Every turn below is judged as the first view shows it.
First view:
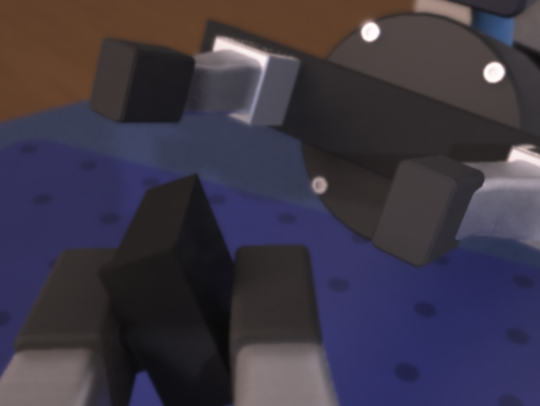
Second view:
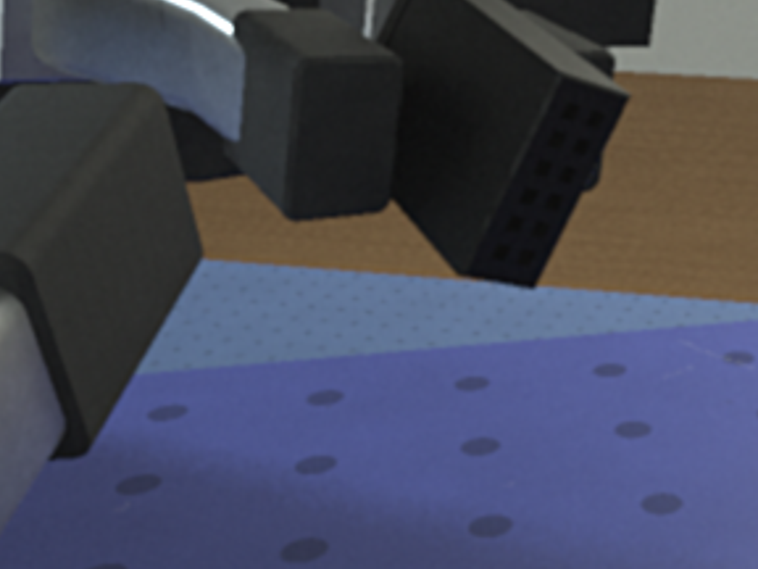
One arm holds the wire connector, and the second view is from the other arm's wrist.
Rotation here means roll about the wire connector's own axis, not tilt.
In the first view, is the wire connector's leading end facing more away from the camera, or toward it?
away
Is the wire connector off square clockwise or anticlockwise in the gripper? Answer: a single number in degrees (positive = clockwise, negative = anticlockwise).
-18.5
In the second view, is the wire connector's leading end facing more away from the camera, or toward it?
toward
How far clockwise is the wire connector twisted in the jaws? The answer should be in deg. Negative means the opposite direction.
-18.5
